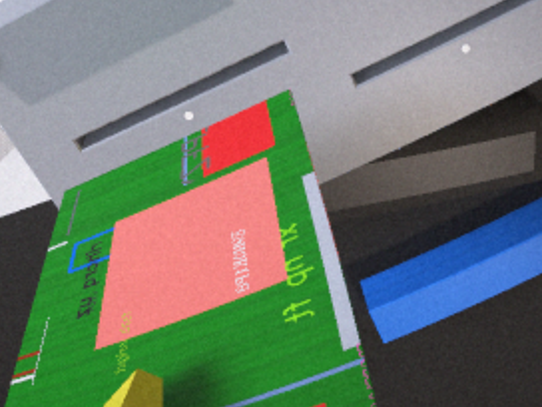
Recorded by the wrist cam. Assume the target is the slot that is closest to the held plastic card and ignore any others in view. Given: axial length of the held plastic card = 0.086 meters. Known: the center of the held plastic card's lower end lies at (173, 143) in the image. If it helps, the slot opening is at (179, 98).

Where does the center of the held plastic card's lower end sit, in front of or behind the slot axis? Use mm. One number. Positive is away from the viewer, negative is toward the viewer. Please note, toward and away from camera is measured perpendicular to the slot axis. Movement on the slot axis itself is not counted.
1

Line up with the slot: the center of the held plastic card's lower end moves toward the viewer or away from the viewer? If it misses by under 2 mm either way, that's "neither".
neither

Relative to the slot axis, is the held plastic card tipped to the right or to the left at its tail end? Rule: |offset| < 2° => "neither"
neither

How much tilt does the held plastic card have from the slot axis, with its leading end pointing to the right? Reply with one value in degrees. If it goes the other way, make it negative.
0

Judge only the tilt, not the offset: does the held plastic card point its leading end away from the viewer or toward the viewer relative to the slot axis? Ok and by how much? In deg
0°

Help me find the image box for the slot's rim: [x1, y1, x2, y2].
[75, 41, 289, 150]

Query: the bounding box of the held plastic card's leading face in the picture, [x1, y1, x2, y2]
[70, 91, 285, 191]

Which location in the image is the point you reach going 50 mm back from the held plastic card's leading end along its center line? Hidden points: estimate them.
(166, 302)

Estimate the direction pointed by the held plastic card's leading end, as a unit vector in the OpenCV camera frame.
[0.06, -0.41, 0.91]

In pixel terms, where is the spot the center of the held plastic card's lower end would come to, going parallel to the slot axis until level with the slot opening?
(175, 100)
